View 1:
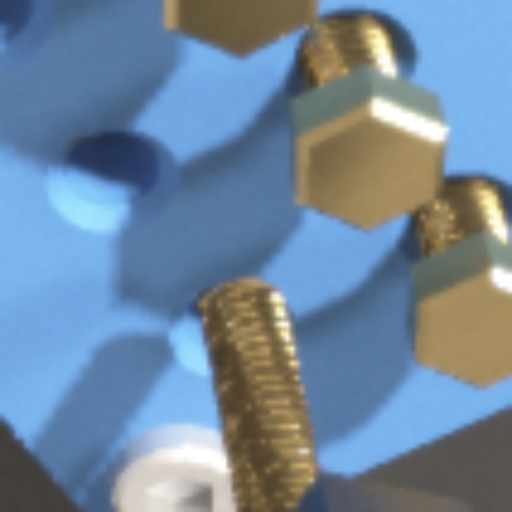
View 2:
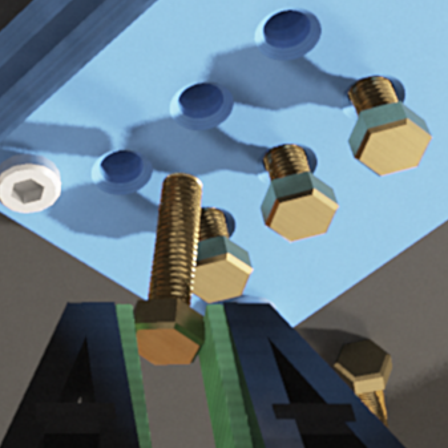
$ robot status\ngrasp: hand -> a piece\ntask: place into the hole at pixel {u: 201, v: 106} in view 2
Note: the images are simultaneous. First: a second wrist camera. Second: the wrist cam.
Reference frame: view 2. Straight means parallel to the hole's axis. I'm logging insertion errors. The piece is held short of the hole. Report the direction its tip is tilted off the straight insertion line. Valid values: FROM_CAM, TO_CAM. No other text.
TO_CAM
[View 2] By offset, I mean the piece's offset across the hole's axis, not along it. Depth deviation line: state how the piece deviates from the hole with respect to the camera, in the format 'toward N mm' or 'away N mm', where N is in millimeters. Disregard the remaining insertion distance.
away 5.7 mm
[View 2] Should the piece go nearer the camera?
Yes
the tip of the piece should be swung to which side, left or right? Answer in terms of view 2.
left
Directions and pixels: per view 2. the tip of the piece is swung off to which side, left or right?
right
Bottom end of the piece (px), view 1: (238, 301)
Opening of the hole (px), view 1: (113, 181)
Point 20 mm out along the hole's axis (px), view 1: (148, 504)
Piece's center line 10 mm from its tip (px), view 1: (279, 496)
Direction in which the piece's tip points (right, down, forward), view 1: [-0.09, -0.77, 0.63]
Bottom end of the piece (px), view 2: (182, 184)
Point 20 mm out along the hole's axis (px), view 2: (237, 256)
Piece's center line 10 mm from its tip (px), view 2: (172, 269)
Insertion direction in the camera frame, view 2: [0.00, -0.60, 0.80]
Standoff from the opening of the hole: 4.1 mm
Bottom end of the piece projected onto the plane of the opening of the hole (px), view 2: (176, 156)
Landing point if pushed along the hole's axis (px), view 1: (229, 240)
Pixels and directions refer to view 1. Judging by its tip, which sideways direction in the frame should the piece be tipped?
Right
